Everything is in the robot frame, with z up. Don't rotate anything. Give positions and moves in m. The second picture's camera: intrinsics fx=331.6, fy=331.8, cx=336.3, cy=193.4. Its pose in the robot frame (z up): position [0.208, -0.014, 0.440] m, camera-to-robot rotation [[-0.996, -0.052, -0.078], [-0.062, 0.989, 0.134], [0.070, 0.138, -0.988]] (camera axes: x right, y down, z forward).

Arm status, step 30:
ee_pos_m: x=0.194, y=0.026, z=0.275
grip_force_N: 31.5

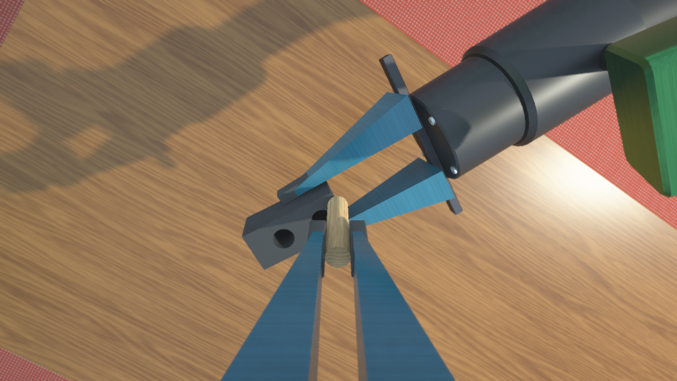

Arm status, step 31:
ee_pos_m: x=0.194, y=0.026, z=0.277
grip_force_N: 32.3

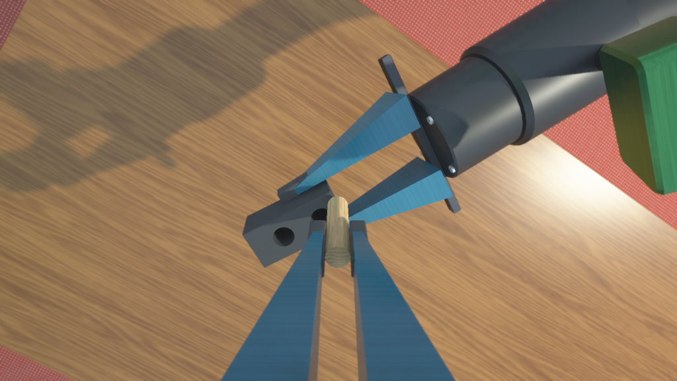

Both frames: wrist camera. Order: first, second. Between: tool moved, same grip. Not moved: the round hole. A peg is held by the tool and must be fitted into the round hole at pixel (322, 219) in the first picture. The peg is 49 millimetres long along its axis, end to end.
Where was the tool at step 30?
x=0.194, y=0.026, z=0.275

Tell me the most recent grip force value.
32.3 N
